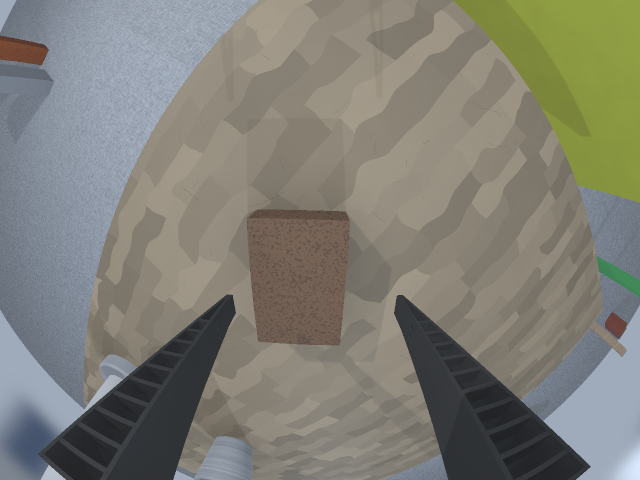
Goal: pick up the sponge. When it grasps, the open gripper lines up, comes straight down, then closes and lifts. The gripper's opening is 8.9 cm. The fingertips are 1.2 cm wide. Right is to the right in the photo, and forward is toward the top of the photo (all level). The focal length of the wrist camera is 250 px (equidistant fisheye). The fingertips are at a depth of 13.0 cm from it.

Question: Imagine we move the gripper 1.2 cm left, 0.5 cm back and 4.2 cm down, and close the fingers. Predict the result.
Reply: It's held firmly, and lifts cleanly.

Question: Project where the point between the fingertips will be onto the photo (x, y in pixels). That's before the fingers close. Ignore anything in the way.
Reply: [298, 278]
